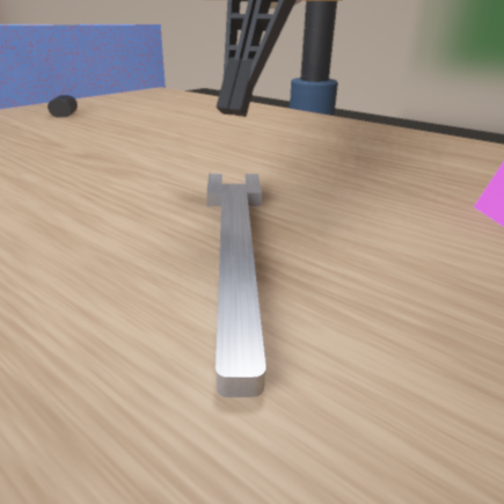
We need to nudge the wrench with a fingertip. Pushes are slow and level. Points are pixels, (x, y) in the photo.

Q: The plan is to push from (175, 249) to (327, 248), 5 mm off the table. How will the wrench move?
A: It slides, and turns counterclockwise by about 40° (seen from above).
